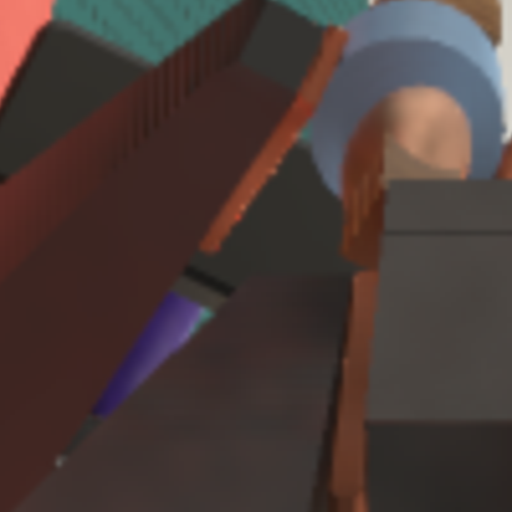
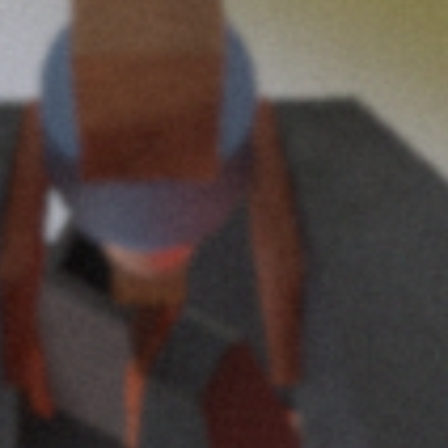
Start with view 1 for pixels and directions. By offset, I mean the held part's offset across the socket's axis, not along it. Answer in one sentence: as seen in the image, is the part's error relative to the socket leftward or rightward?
Its error is leftward.

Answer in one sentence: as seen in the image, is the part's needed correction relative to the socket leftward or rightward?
Its needed correction is rightward.
